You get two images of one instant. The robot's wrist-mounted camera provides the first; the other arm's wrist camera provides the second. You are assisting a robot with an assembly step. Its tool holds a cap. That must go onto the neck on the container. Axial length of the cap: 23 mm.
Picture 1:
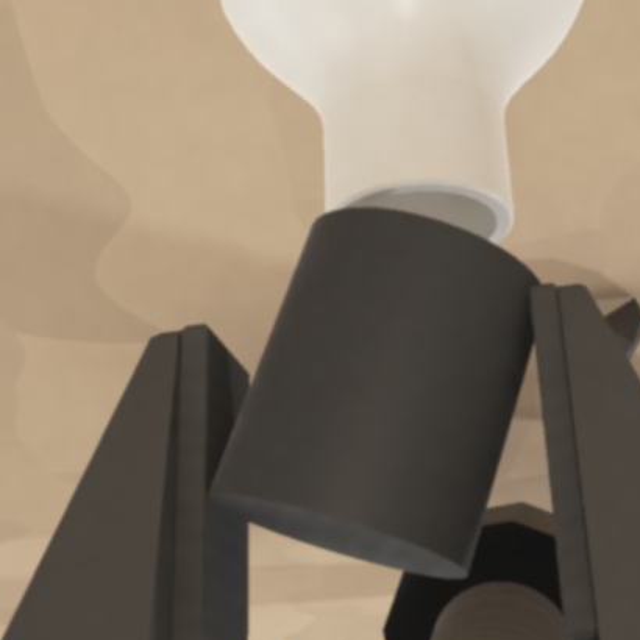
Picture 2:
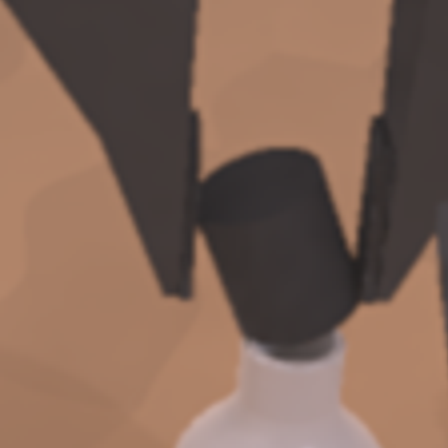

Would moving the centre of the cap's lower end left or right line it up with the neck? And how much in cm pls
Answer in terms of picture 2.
left, 0.05 cm
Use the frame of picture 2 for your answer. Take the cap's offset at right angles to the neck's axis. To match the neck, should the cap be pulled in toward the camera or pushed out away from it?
Pulled in
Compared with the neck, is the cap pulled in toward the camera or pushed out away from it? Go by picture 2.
Pushed out
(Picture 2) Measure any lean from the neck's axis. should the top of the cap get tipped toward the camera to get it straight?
no
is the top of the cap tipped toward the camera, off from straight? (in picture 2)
yes
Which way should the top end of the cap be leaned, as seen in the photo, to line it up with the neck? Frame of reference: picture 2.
Right
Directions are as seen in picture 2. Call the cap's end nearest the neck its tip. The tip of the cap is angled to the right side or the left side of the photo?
It is angled to the right side.
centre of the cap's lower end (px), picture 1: x=429, y=265
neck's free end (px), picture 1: x=421, y=228
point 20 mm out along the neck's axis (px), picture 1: x=435, y=451
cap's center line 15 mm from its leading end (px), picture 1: x=373, y=434
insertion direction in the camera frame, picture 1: [-0.10, -0.90, 0.42]
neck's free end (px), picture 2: x=293, y=338
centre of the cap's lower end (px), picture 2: x=299, y=306
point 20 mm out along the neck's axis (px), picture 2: x=304, y=229
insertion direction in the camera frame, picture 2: [-0.11, 0.87, 0.48]
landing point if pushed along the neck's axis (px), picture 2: x=297, y=331
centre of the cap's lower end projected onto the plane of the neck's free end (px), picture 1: x=426, y=216
